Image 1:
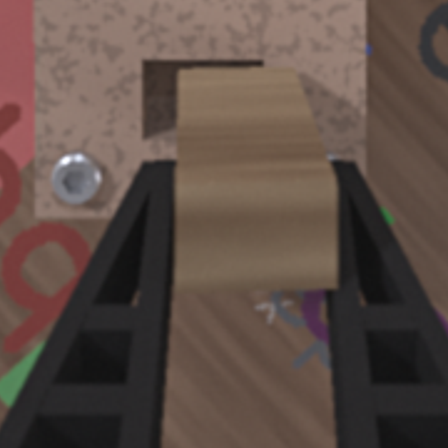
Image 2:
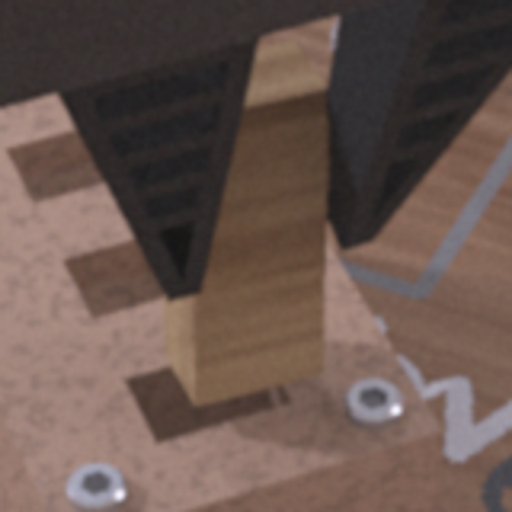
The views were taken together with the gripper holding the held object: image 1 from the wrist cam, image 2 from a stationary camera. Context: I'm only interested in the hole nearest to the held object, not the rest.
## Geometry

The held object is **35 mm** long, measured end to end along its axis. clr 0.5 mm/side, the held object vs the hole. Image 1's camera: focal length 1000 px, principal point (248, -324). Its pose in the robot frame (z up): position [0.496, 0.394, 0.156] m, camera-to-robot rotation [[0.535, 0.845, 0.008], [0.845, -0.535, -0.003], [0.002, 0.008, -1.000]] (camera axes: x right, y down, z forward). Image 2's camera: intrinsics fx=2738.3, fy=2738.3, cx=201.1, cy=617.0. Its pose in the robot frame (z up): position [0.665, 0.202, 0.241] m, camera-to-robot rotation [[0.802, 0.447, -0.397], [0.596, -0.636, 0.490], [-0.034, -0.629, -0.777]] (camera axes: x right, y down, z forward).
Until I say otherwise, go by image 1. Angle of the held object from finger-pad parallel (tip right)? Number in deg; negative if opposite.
-4

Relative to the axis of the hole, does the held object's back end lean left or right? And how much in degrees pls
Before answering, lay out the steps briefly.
Tip at (236, 106)
30 mm back along its center line: (252, 210)
If it were straight, that would be at (233, 246)
The difference has a component of 17.0 px right
At about 10.6 px/mm, that's 17.0 / 10.6 = 1.6 mm
Its back end leans asin(1.6 / 30) = 3° that way, so its tip points left
Answer: 3 deg right

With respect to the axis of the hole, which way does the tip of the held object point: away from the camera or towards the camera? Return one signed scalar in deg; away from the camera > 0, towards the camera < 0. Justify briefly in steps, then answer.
Tip at (236, 106)
30 mm back along its center line: (252, 210)
If it were straight, that would be at (233, 246)
The difference has a component of 35.3 px towards the camera
At about 10.55 px/mm, that's 35.3 / 10.55 = 3.3 mm
Its back end leans asin(3.3 / 30) = 6° that way, so its tip points away from the camera
Answer: 6
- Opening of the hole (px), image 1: (203, 100)
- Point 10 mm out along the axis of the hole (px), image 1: (199, 137)
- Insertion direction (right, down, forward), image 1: [0.00, -0.01, 1.00]
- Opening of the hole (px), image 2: (207, 391)
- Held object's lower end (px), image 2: (244, 364)
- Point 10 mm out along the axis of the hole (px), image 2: (204, 324)
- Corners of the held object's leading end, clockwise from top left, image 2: (165, 355), (290, 324), (323, 374), (195, 406)
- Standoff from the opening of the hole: 2.2 mm
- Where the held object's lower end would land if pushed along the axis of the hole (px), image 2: (244, 378)
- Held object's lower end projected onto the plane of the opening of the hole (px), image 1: (236, 99)

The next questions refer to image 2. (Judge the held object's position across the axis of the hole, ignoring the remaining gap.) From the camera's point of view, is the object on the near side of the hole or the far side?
The far side.

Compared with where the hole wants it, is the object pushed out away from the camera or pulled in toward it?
Pushed out
